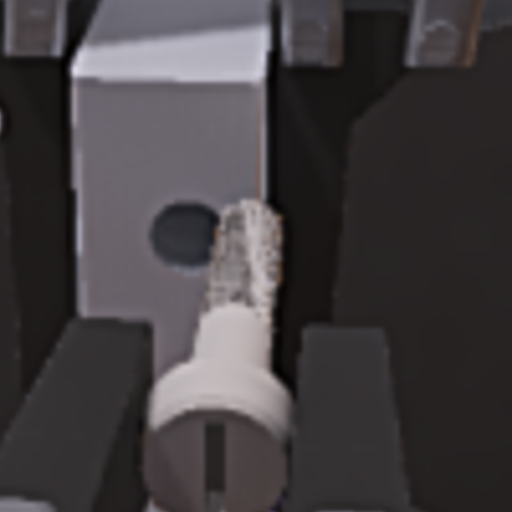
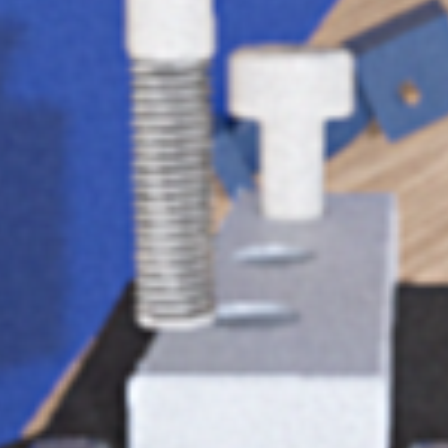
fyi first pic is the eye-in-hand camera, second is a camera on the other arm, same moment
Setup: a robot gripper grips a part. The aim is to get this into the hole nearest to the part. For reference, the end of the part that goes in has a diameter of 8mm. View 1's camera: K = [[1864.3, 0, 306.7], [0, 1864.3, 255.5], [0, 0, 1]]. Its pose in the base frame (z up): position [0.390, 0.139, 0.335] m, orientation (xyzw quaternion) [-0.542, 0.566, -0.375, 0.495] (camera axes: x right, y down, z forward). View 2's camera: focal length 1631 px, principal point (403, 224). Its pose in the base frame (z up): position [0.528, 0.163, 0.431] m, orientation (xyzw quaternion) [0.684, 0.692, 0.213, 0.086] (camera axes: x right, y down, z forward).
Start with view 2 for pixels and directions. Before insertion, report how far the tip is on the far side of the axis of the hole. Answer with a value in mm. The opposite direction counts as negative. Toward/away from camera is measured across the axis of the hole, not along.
-0.3

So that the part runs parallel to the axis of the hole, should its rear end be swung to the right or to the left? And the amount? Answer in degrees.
0 deg

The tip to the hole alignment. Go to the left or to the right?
right
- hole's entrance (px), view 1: (189, 237)
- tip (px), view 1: (249, 231)
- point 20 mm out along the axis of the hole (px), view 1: (170, 318)
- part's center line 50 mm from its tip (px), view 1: (215, 463)
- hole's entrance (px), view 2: (252, 316)
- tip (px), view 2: (177, 317)
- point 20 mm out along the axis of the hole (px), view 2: (250, 113)
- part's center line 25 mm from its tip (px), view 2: (170, 59)
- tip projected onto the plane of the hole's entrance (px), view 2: (177, 319)
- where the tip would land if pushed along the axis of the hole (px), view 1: (249, 230)
